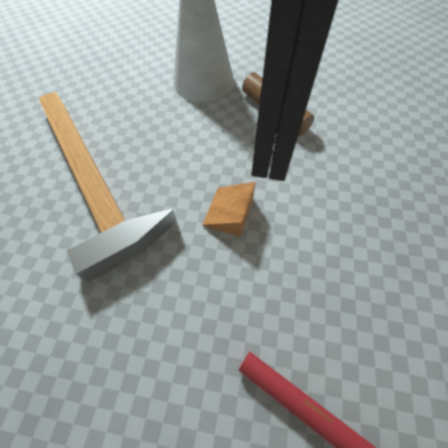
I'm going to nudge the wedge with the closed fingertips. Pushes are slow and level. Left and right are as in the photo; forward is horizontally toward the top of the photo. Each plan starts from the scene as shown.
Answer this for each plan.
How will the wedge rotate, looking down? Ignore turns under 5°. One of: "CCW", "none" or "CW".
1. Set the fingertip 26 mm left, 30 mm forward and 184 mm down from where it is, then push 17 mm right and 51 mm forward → none
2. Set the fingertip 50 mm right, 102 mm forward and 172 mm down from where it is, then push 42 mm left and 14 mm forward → CCW
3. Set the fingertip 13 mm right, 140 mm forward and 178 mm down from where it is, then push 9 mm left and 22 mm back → none
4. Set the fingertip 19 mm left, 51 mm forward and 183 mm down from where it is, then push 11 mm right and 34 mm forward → none
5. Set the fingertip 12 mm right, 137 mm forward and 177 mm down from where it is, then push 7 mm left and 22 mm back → none
